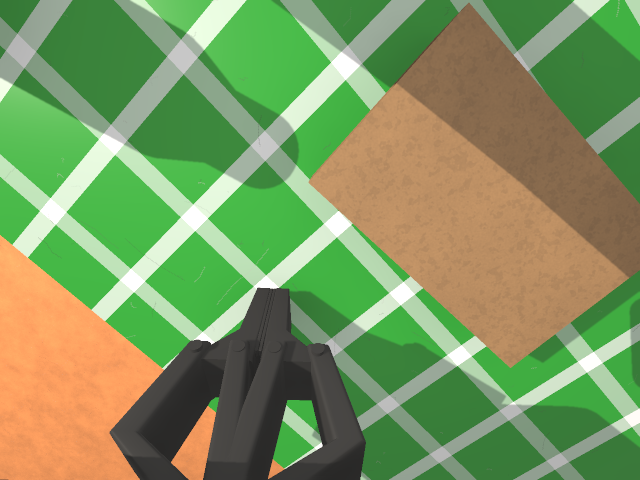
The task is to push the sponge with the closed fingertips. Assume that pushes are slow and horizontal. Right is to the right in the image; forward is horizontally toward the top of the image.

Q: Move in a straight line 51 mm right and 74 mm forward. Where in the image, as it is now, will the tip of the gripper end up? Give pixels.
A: (396, 139)

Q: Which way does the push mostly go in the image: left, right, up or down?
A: up

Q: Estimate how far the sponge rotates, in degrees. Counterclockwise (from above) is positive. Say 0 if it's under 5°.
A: -37

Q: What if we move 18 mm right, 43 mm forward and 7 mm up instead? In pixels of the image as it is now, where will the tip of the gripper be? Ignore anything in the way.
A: (311, 218)
